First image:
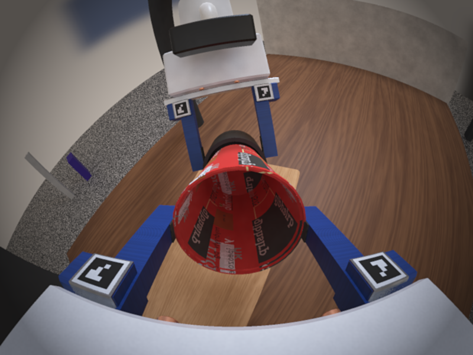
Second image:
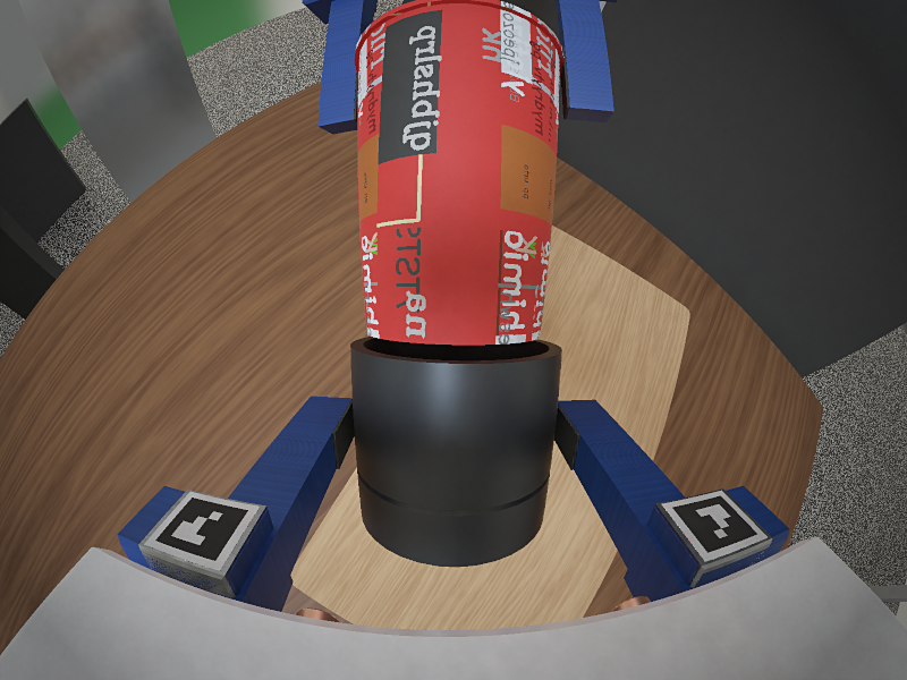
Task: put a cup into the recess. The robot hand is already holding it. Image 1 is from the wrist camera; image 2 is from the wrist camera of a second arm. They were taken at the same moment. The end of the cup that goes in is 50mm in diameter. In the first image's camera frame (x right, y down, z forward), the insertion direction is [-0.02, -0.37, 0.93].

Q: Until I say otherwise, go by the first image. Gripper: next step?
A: It's lined up and straight, so push it straight in.
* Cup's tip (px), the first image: (236, 171)
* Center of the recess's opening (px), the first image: (235, 170)
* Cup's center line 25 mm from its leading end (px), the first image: (236, 181)
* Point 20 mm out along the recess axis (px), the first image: (235, 178)
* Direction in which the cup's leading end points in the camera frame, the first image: [-0.02, -0.37, 0.93]
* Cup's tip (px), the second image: (453, 332)
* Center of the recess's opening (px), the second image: (456, 343)
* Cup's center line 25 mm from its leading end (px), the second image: (455, 246)
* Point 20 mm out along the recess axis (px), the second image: (457, 274)
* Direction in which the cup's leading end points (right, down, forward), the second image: [-0.02, 0.99, 0.13]
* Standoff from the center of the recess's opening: 3.2 mm
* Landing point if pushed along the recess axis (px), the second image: (453, 343)
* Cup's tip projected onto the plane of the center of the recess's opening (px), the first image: (236, 170)
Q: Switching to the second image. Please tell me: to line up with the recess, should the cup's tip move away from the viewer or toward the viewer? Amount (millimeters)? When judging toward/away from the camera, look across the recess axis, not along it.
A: 0.1 mm toward
